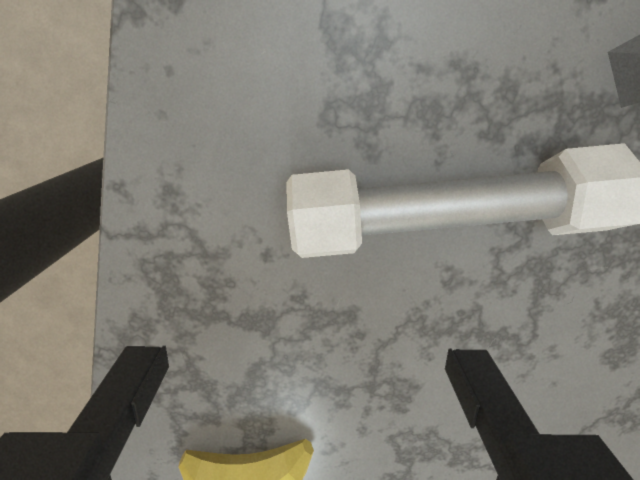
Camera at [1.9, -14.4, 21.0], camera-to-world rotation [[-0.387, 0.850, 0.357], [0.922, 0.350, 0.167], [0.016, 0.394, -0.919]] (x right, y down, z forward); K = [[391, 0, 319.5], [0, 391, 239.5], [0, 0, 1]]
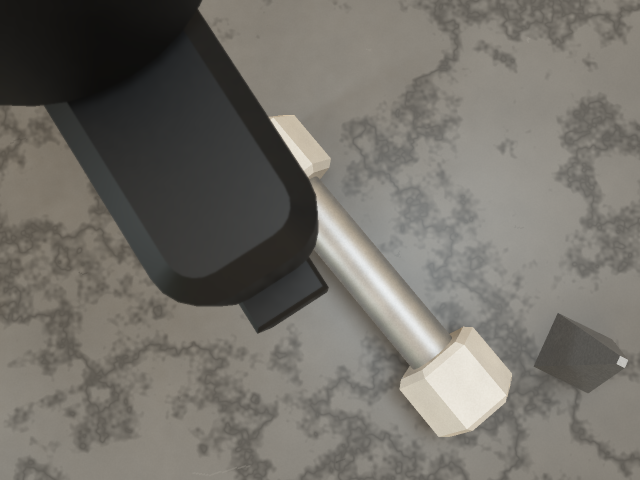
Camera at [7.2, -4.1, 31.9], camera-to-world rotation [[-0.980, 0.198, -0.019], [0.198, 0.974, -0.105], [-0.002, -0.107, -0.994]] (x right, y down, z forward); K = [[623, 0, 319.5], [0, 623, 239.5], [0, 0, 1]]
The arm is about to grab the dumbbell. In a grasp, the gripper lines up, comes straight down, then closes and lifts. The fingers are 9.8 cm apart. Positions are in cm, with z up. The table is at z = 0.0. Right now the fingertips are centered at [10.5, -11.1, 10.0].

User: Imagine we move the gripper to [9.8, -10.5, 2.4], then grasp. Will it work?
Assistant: No.
